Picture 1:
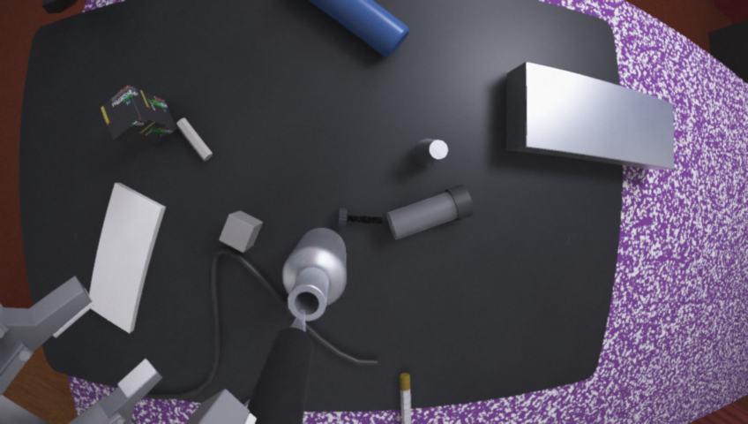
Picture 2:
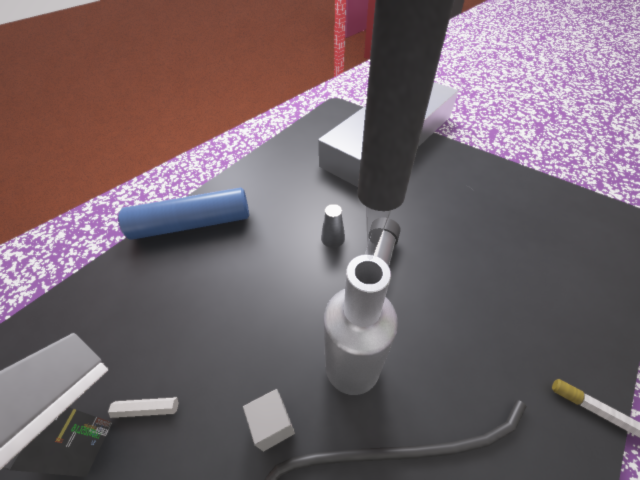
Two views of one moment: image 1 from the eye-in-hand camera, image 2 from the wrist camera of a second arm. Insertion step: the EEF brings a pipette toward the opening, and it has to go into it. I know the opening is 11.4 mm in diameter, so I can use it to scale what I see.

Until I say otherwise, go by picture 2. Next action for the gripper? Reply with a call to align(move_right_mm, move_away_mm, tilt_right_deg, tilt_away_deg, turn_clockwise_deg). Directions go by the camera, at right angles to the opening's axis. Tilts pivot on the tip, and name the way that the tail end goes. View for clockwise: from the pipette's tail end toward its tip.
align(0.4, 0.6, 0, 0, 0)
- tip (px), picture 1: x=302, y=311
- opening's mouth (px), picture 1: x=306, y=303
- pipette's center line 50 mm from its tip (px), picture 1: x=286, y=371
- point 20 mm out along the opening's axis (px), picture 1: x=301, y=320
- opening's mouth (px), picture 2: x=368, y=272
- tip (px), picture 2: x=370, y=258
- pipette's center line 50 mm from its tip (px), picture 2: x=389, y=144
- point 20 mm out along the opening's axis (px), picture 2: x=373, y=241
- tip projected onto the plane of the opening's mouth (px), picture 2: x=367, y=273
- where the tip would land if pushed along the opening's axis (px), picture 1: x=305, y=303
